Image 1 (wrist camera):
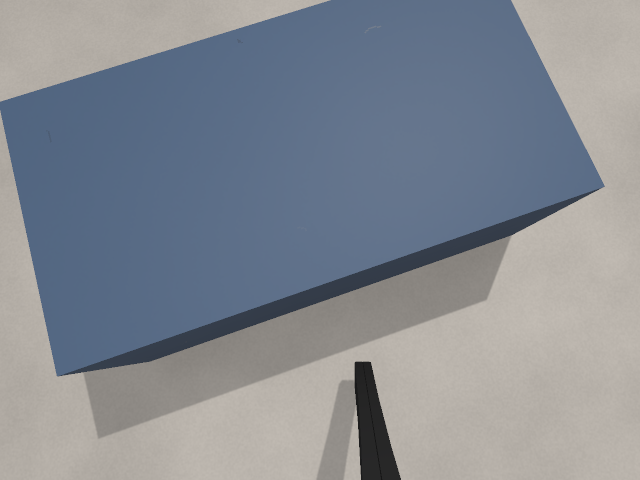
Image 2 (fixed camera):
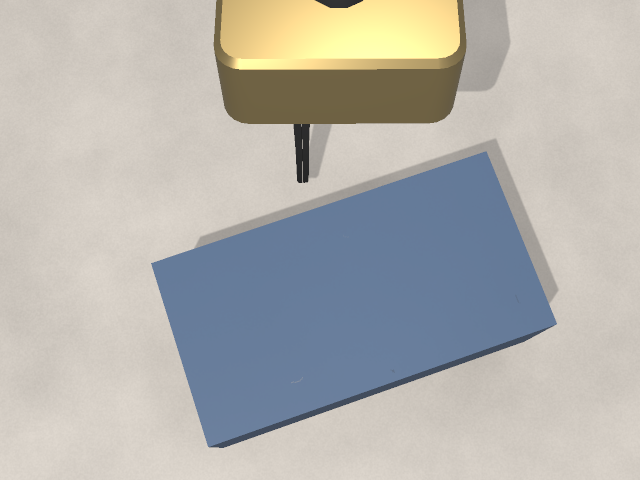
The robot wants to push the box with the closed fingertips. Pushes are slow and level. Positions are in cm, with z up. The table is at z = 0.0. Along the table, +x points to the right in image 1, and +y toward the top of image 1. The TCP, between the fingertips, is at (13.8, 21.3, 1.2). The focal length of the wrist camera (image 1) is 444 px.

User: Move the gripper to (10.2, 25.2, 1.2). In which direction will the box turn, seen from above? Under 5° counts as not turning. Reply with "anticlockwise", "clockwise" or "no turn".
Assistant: clockwise

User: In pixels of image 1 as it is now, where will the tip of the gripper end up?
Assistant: (231, 226)
